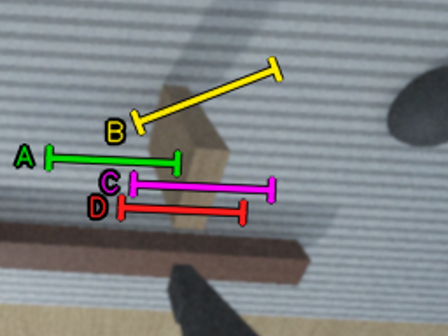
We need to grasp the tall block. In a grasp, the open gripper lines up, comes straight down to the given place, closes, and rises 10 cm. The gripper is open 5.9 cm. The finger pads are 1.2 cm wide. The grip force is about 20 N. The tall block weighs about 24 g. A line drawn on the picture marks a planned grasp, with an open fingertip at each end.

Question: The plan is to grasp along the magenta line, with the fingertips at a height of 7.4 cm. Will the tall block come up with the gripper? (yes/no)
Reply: yes
